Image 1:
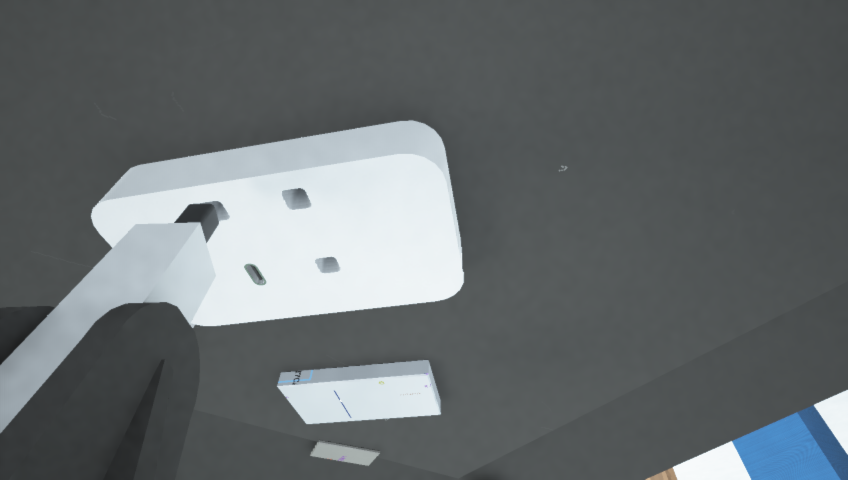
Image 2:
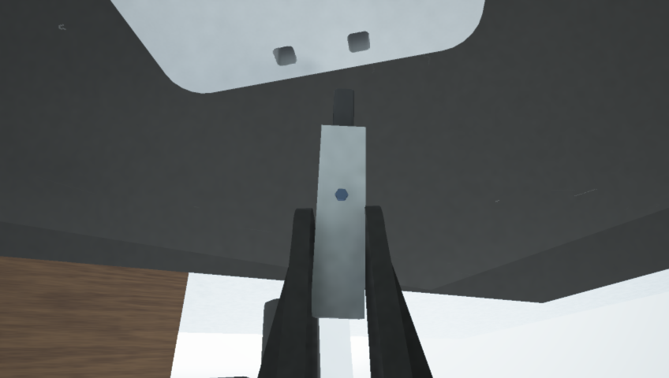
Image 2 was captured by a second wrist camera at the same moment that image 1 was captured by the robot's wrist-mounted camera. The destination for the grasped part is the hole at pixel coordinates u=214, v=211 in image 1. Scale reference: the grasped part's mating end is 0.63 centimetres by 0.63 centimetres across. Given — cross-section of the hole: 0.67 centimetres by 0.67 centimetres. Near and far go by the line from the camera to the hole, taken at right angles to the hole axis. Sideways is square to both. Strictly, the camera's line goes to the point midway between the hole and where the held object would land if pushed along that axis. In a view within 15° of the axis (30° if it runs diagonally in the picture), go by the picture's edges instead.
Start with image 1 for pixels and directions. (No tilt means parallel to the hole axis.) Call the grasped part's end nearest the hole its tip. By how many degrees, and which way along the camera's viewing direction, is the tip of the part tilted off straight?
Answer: 11° away from the camera
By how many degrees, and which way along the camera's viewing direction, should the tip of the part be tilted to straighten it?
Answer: 11° toward the camera
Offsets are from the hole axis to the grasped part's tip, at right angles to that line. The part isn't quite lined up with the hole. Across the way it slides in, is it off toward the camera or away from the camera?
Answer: toward
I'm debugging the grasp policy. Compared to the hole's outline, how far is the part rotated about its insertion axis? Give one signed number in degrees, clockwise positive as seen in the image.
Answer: 12°
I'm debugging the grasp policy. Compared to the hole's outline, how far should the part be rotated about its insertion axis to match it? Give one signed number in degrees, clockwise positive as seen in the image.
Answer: -12°
